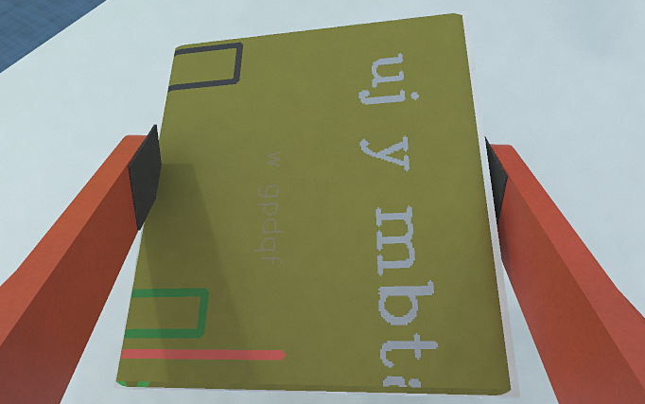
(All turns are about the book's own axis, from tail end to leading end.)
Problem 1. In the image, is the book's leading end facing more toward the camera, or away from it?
Away

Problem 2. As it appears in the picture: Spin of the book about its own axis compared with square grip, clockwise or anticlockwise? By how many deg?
13 degrees anticlockwise

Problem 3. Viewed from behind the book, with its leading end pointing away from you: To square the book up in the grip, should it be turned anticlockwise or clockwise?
Clockwise
